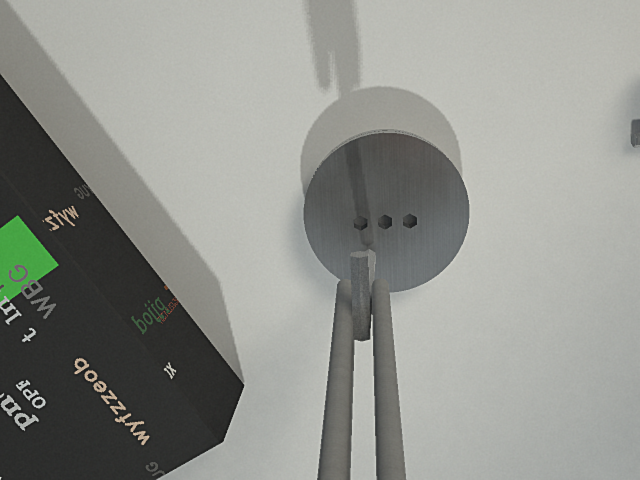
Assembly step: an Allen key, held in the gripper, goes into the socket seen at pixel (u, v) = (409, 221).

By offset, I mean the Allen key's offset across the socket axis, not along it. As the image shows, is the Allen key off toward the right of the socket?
No

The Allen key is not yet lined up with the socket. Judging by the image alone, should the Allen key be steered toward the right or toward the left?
Toward the right

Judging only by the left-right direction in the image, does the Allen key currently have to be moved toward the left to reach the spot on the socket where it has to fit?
No

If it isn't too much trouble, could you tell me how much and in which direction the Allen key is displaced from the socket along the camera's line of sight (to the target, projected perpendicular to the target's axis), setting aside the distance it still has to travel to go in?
8.0 mm away from the camera

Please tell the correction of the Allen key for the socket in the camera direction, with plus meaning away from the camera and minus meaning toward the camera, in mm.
-8.0 mm

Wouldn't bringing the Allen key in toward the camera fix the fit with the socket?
Yes

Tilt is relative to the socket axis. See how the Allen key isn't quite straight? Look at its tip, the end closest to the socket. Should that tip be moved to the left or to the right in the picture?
Left

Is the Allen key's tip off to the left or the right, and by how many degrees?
The right, 2°
